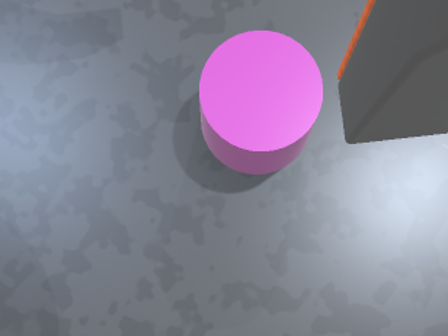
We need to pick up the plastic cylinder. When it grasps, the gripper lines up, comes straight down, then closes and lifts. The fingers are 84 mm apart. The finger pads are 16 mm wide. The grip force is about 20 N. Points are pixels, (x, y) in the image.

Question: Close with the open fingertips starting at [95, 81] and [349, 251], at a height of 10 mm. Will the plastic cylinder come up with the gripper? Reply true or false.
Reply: false
